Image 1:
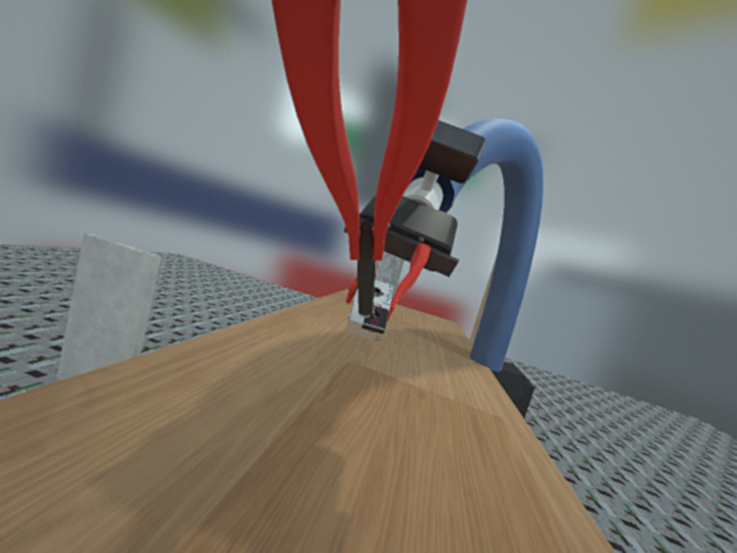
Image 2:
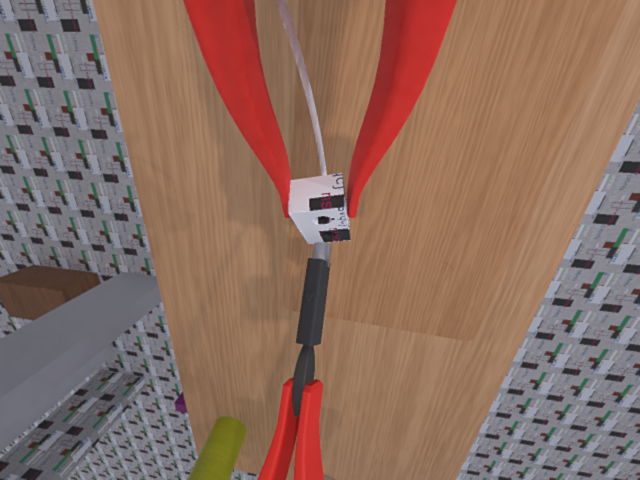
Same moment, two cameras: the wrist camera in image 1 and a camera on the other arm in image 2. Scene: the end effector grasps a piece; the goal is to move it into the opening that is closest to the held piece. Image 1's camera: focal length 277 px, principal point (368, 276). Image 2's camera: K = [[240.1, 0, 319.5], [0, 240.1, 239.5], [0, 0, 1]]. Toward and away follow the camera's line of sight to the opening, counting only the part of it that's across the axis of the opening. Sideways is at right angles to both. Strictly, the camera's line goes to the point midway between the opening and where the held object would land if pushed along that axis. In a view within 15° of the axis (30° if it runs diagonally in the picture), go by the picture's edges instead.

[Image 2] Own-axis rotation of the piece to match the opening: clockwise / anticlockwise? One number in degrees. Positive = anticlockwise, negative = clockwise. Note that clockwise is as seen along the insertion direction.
-11.8

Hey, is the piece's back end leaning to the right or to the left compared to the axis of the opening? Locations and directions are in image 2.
left

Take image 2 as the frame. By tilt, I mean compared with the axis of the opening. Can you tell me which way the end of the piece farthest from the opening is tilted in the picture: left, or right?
Left

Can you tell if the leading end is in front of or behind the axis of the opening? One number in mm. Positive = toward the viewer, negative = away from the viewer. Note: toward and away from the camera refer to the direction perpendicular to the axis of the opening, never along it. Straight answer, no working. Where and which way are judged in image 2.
-3.8

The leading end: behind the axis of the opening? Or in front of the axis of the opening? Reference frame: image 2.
behind

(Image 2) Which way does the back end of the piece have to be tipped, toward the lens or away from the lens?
Toward the lens

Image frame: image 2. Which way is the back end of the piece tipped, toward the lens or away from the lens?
Away from the lens

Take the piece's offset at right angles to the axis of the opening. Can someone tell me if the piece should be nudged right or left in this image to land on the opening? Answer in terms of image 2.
It should be nudged right.

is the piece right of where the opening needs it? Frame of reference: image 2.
no
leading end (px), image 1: (365, 312)
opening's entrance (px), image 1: (371, 312)
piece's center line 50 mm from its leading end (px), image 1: (366, 269)
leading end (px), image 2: (321, 244)
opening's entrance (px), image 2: (328, 235)
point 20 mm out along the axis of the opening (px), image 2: (329, 271)
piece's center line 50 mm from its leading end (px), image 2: (308, 340)
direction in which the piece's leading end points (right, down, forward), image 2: [0.13, -0.96, 0.25]
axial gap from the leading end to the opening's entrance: 3.5 mm
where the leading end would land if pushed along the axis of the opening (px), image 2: (321, 238)
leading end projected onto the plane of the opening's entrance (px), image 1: (364, 314)
